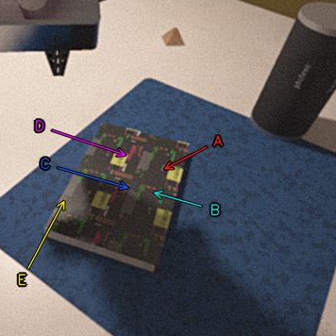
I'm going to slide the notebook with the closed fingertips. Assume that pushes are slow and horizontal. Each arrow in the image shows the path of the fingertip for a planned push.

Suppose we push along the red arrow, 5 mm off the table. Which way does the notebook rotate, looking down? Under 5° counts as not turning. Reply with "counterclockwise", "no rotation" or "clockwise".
counterclockwise
